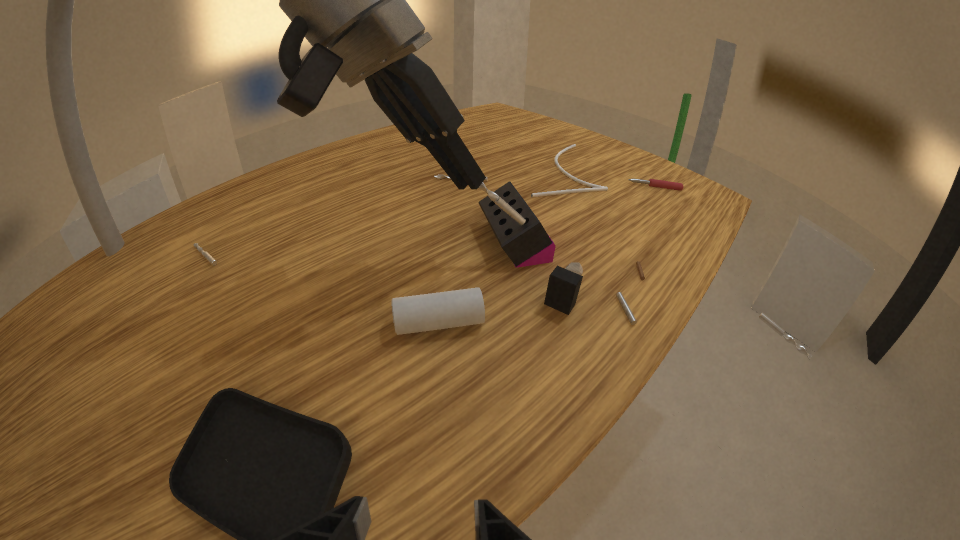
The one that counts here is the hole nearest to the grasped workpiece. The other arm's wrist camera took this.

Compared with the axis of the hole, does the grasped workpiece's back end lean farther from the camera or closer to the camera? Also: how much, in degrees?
Farther, 17°

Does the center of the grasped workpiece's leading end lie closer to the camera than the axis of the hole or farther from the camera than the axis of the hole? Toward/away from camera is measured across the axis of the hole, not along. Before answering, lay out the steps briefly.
Leading end at (523, 222), hole at (524, 221)
Gap along the axis ≈ 2.1 mm
Pushed straight in, it lands at (524, 224)
Its miss has a component of 2.6 px closer to the camera
Scale that way ≈ 0.68 px/mm
Offset = 2.6 / 0.68 = 3.8 mm
Answer: Closer

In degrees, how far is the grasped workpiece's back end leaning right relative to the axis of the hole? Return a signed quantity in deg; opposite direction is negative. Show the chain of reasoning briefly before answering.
Leading end at (523, 222)
50 mm back along its center line: (483, 187)
If it were straight, that would be at (497, 183)
The difference has a component of 14.2 px left
At about 1.17 px/mm, that's 14.2 / 1.17 = 12.1 mm
Its back end leans asin(12.1 / 50) = 14° that way, so its leading end points right
Answer: -14

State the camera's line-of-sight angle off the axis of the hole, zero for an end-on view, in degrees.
51°

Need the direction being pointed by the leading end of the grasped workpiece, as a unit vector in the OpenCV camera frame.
[0.74, 0.57, 0.36]

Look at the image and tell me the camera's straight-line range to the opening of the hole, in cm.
33.2 cm

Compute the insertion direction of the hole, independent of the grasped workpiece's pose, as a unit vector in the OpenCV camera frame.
[0.51, 0.57, 0.65]
